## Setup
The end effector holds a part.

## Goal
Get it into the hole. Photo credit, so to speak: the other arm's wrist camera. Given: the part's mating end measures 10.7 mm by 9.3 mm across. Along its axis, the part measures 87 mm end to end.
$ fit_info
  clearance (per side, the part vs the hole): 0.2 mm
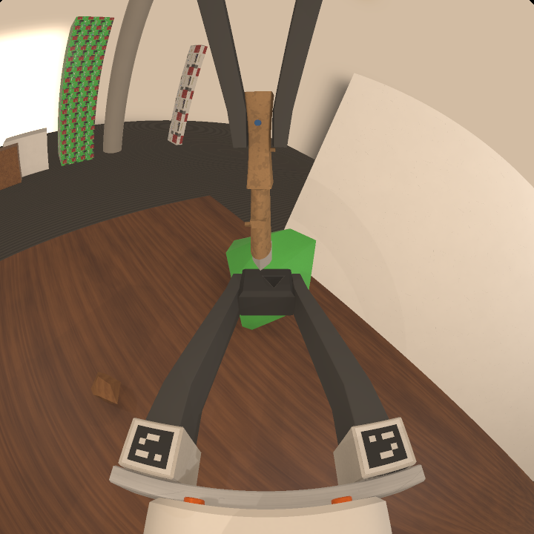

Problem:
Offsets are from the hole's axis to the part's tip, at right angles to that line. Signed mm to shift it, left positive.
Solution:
-6.8 mm
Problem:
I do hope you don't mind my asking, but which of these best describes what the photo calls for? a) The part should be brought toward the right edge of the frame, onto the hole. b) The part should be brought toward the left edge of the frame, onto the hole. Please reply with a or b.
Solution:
a
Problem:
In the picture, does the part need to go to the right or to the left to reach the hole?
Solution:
It needs to go to the right.
